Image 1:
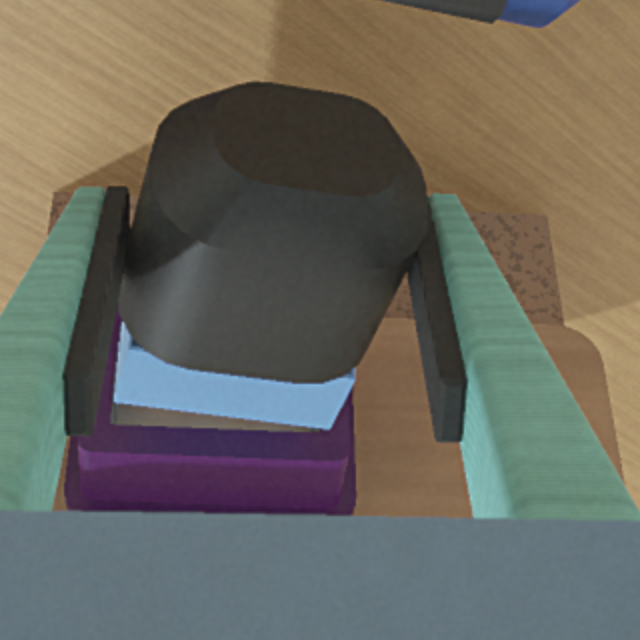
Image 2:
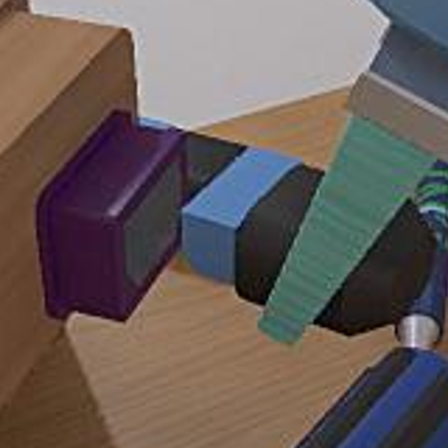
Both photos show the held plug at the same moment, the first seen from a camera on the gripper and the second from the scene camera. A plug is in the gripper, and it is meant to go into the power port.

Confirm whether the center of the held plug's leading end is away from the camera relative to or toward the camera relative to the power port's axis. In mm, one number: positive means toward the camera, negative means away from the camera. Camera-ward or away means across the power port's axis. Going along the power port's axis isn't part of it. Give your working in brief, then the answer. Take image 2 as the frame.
Image 2: tip at (217, 212), power port at (154, 226)
Image 1: tip at (224, 355), power port at (217, 368)
Let g be the gap along the axis, d the offset away from image 2's camera, and s the offset downward in image 2
s ≈ -4.4 mm
In image 2 it looks 10.1 mm out along the axis: 0.93 g + 0.36 d = 10.1
In image 1 it looks 0.7 mm across the axis (right is positive): -0.81 d + 0.58 s = 0.7
Solving: g = 12.4 mm, d = -4.0 mm
Answer: 4.0
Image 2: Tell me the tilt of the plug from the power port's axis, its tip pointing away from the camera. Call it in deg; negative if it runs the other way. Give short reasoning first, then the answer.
If it were straight, the plug would be seen about 71° from end-on
It's seen about 64° from end-on
Its tail end leans 71 - 64 = 7° toward the camera, so its tip points away from the camera
Answer: 7
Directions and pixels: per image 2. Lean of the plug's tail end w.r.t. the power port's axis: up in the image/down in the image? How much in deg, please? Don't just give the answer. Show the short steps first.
Tip at (217, 212)
30 mm back along its center line: (374, 264)
If it were straight, that would be at (385, 246)
The difference has a component of 19.9 px down in the image
At about 6.1 px/mm, that's 19.9 / 6.1 = 3.3 mm
Its tail end leans asin(3.3 / 30) = 6° that way, so its tip points up in the image
Answer: down, 6°
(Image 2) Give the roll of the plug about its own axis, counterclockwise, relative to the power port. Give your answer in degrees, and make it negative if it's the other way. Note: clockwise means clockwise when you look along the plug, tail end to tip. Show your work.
Across its tip, its midline runs from (216, 176) to (218, 248)
Matched to the power port, that would run from (216, 176) to (218, 248)
So it's rolled about 0°
Answer: 0
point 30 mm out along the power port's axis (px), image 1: (228, 213)
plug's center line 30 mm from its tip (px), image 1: (289, 184)
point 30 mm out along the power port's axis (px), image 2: (315, 259)
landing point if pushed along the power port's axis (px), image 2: (151, 199)
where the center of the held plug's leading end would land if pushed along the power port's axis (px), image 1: (220, 414)
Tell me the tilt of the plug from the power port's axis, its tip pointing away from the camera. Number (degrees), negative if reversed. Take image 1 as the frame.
-1
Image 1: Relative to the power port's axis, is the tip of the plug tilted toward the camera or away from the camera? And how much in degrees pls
toward, 1°
